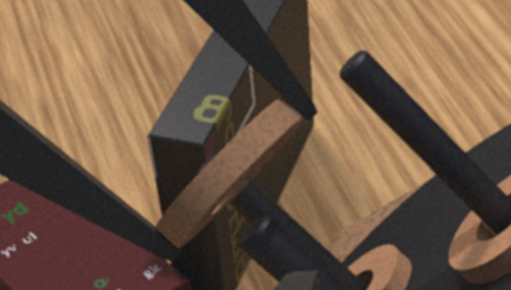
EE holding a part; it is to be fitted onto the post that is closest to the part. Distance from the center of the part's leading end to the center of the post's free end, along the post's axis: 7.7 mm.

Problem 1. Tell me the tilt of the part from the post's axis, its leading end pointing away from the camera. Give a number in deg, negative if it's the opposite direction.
-15
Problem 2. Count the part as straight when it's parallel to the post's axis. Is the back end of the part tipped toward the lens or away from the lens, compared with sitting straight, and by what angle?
Away from the lens, 15°
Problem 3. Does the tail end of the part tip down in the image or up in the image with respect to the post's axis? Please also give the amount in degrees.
Up, 1°
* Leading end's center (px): (242, 183)
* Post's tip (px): (251, 229)
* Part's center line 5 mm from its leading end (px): (222, 164)
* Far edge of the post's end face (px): (248, 226)
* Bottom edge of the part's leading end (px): (178, 248)
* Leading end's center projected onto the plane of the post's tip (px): (271, 209)
